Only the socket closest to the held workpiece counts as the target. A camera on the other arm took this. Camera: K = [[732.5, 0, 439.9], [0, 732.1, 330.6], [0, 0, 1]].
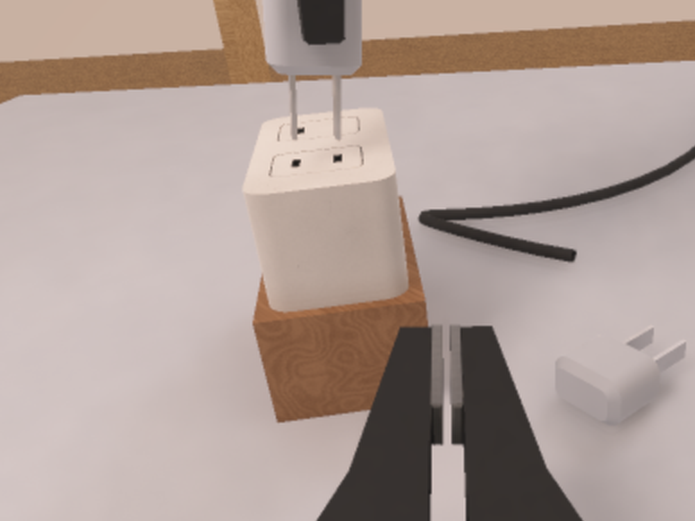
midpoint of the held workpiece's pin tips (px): [315, 138]
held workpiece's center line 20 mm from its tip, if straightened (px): [303, 68]
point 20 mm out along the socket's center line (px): [305, 93]
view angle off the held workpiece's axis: 76 deg
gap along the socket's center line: 0.0071 m
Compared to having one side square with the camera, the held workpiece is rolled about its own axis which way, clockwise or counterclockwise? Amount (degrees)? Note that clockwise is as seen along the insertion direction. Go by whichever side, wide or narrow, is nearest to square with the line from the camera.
counterclockwise, 7 deg
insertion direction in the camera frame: [0.08, 0.85, 0.52]
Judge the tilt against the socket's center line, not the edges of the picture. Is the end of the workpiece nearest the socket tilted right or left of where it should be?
left
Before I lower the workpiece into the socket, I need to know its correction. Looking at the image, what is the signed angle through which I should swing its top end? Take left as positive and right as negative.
8°
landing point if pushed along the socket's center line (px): [319, 161]
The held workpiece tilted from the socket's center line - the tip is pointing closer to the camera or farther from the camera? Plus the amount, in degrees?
closer, 2 deg
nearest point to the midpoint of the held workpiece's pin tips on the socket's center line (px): [313, 137]
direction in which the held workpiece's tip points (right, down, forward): [-0.06, 0.88, 0.47]
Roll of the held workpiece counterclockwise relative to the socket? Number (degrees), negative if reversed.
8
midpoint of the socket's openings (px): [317, 160]
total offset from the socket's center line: 0.0012 m
